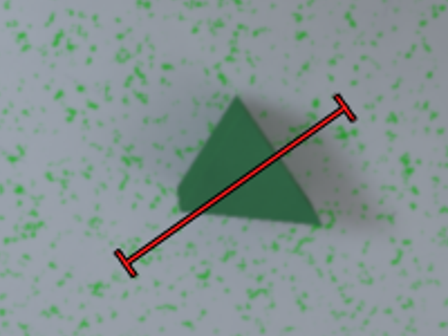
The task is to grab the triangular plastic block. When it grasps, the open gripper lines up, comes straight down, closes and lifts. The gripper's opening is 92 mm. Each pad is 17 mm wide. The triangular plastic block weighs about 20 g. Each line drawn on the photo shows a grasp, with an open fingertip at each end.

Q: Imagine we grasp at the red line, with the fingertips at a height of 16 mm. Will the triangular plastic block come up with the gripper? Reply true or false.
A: true
